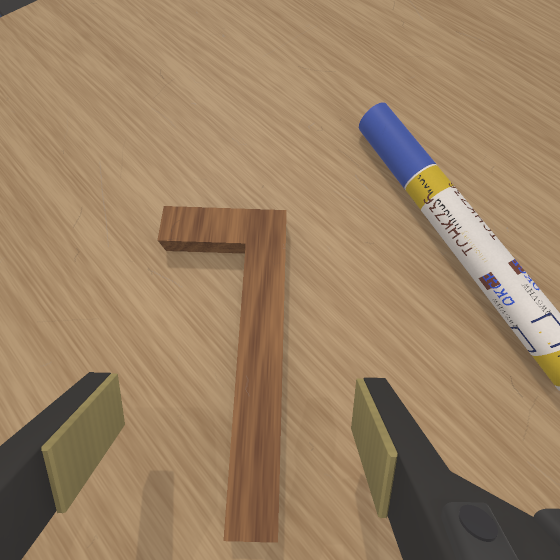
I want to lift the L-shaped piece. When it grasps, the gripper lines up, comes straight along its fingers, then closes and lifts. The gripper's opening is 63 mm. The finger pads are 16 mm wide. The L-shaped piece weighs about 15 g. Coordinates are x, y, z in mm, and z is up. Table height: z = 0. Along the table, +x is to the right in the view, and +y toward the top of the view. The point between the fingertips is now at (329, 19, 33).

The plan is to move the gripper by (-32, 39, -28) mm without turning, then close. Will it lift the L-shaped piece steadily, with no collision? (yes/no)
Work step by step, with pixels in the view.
Open fingertips: (93, 292) and (250, 295)
Their height above the table: 5 mm
Way in: a finger hits the L-shaped piece at (267, 327).
Answer: no

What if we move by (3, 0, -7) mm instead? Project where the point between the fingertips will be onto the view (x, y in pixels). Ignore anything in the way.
(250, 399)

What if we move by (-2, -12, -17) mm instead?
(236, 438)
